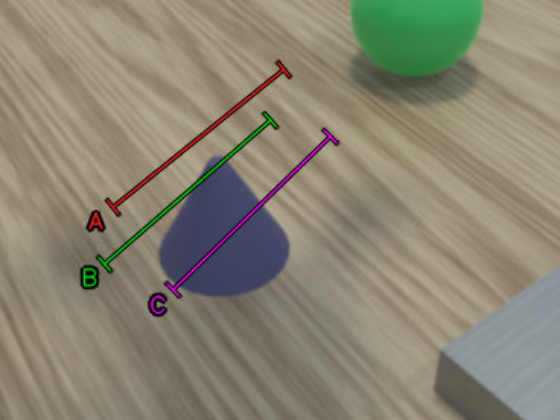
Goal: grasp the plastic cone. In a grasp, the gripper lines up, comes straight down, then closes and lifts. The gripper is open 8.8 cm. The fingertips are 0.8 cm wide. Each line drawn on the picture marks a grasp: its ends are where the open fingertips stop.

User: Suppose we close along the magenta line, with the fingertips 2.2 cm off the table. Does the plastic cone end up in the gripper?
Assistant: No
